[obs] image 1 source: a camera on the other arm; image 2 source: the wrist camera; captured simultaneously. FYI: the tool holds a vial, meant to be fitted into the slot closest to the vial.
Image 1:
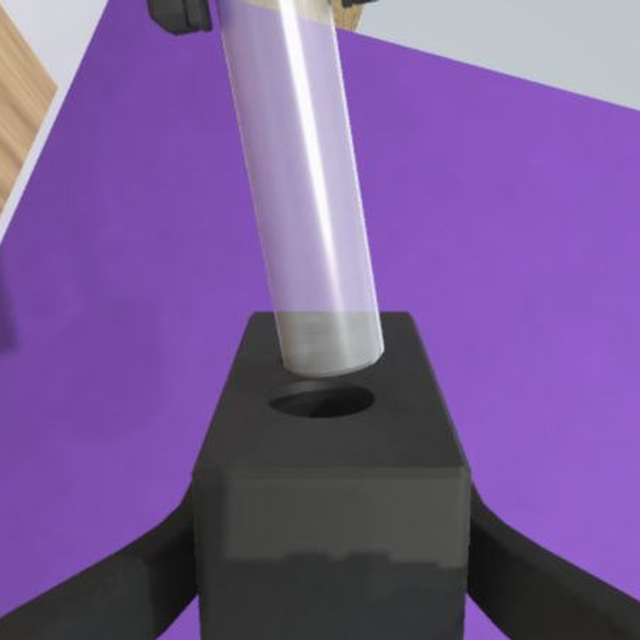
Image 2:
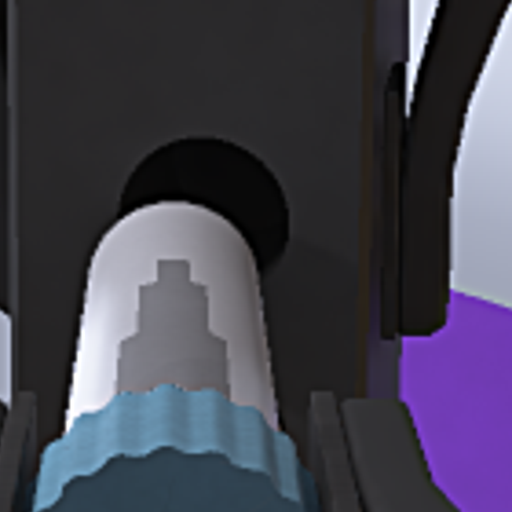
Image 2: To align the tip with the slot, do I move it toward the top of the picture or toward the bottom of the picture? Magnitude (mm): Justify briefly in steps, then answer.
Tip at (173, 282), slot at (203, 222)
Gap along the axis ≈ 4.7 mm
Pushed straight in, it lands at (180, 270)
Its miss has a component of 49.5 px toward the bottom of the picture
Scale that way ≈ 9.41 px/mm
Offset = 49.5 / 9.41 = 5.3 mm
Answer: up, 5.3 mm

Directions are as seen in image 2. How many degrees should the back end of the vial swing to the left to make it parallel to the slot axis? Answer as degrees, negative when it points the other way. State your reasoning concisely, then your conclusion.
Tip at (173, 282)
50 mm back along its center line: (172, 448)
If it were straight, that would be at (71, 442)
The difference has a component of 100.0 px to the right
At about 12.51 px/mm, that's 100.0 / 12.51 = 8.0 mm
Its back end leans asin(8.0 / 50) = 9° that way, so its tip points to the left
Answer: 9
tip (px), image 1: (334, 361)
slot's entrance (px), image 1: (321, 398)
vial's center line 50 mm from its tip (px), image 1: (282, 53)
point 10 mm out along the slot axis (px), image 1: (320, 339)
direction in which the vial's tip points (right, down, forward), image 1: [0.16, 0.95, 0.27]
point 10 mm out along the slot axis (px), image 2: (188, 244)
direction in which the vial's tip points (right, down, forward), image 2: [-0.03, -0.18, 0.98]
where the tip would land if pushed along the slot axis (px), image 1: (334, 387)
